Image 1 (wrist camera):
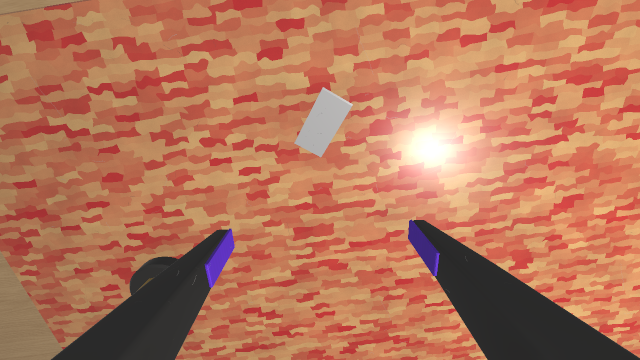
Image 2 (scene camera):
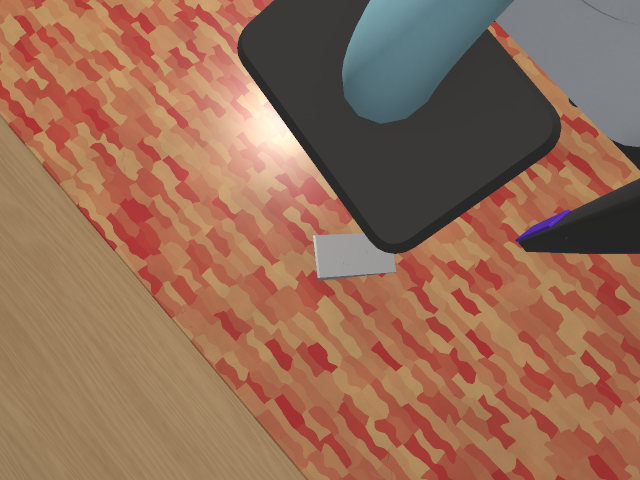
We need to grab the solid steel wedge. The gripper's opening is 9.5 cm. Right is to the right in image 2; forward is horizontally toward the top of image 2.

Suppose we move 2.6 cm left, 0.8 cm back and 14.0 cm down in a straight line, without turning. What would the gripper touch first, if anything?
Nothing
